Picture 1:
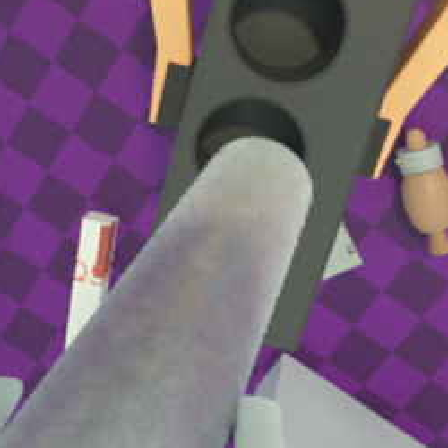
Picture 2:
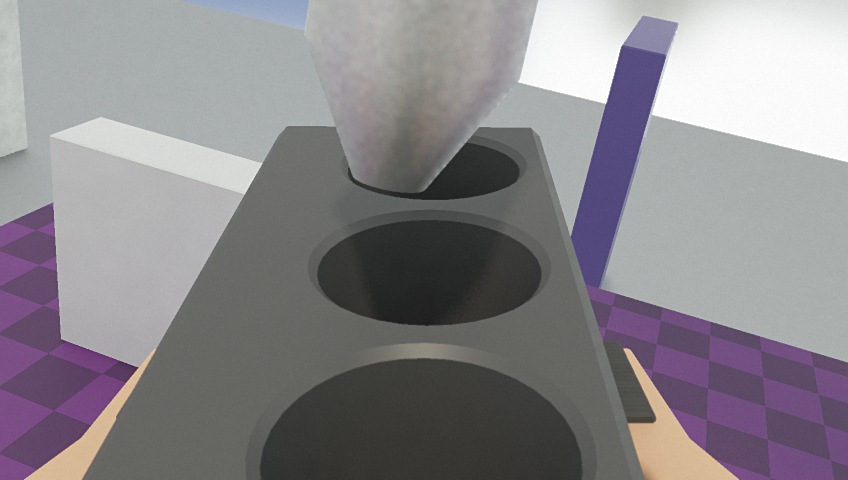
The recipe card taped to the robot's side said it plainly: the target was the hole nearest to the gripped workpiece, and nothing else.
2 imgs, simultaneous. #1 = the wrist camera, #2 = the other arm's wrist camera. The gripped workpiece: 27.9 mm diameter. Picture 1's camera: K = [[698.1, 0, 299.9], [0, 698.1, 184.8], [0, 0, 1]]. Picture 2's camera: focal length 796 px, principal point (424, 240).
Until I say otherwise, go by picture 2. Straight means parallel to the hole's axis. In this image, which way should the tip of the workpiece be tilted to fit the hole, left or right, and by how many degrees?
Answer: Right, 12 degrees
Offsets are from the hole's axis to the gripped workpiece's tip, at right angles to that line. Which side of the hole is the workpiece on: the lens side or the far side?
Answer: the lens side
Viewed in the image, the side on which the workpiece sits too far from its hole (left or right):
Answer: Left
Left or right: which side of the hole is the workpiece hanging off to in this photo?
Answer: left
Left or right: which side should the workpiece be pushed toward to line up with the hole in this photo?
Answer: right
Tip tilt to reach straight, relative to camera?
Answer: 9° away from the camera.
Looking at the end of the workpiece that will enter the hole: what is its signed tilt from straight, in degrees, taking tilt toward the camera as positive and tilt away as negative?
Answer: 9°
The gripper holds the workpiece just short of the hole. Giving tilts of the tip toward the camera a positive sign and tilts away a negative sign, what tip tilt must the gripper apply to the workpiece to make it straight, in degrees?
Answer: -9°
